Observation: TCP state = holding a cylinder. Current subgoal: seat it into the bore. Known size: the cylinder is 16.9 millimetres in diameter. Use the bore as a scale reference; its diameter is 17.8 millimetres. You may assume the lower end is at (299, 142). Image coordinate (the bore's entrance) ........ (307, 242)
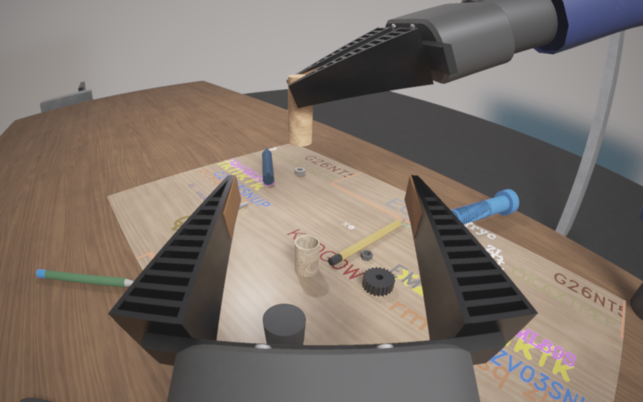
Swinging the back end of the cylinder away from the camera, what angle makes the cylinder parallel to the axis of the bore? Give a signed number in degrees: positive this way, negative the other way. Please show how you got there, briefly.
If it were straight, the cylinder would be seen about 71° from end-on
It's seen about 70° from end-on
Its back end leans 71 - 70 = 1° toward the camera, so its lower end points away from the camera
Final answer: 1
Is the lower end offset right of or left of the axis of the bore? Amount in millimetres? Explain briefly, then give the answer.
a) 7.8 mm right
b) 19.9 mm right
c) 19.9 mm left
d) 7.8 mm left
Lower end at (299, 142), bore at (307, 242)
Gap along the axis ≈ 80.2 mm
Pushed straight in, it lands at (297, 236)
Its miss has a component of 9.7 px left
Scale that way ≈ 1.24 px/mm
Offset = 9.7 / 1.24 = 7.8 mm
Final answer: d
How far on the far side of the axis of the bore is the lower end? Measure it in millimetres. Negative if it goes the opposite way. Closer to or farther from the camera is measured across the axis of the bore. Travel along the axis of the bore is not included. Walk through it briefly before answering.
Lower end at (299, 142), bore at (307, 242)
Gap along the axis ≈ 80.2 mm
Pushed straight in, it lands at (297, 236)
Its miss has a component of 5.4 px away from the camera
Scale that way ≈ 0.72 px/mm
Offset = 5.4 / 0.72 = 7.5 mm
Final answer: 7.5
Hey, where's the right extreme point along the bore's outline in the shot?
(318, 242)
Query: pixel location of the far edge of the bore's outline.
(307, 235)
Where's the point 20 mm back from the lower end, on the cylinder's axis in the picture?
(300, 114)
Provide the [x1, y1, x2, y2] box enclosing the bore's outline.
[296, 235, 318, 248]
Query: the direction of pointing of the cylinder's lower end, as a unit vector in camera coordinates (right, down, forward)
[-0.04, 0.87, 0.49]
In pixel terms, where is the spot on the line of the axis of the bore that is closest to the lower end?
(310, 146)
